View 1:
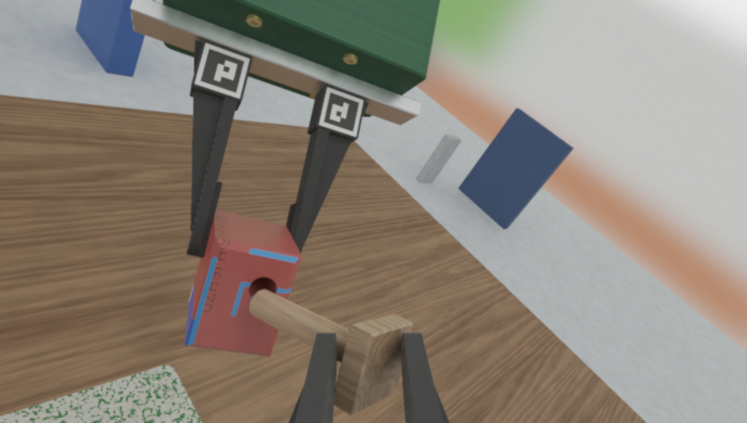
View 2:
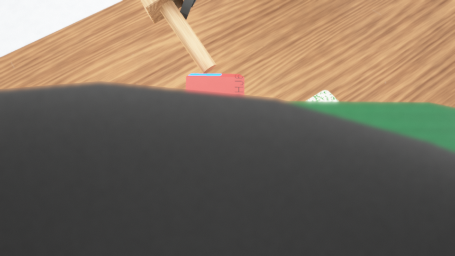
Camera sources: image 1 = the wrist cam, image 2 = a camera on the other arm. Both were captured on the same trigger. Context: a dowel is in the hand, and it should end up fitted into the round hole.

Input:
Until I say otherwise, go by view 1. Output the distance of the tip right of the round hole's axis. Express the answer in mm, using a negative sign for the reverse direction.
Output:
-1.5
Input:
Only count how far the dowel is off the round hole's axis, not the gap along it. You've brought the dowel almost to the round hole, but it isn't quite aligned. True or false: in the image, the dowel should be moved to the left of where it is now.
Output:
False
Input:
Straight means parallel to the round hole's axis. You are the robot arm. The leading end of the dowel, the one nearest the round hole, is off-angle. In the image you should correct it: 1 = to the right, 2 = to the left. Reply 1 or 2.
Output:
1
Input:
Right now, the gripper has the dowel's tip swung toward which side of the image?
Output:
Left
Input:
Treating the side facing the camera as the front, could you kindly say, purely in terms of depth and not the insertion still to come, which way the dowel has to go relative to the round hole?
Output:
Toward the front
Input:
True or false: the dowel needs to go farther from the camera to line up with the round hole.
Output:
False
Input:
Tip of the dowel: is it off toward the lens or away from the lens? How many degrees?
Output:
Toward the lens, 12°
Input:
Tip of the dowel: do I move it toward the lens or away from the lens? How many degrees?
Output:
Away from the lens, 12°
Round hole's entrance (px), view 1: (262, 289)
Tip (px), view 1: (260, 303)
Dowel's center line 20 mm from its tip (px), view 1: (310, 328)
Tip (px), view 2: (209, 69)
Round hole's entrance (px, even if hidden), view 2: (207, 79)
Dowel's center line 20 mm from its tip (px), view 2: (187, 36)
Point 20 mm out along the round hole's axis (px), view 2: (208, 40)
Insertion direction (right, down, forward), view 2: [-0.01, 1.00, -0.09]
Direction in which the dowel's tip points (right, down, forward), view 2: [0.56, 0.82, 0.05]
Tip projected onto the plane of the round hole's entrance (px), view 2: (209, 80)
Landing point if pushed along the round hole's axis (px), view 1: (258, 294)
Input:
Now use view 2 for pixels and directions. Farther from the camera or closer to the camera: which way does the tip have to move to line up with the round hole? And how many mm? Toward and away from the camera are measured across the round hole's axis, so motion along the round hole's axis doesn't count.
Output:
1.7 mm closer
